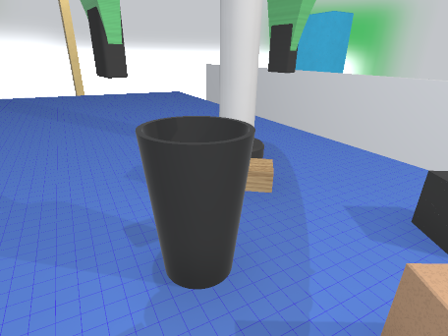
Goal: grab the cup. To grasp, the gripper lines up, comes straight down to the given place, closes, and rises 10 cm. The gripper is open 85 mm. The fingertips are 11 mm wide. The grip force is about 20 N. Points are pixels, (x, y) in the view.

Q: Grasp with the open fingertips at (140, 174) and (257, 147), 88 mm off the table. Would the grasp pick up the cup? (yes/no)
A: yes
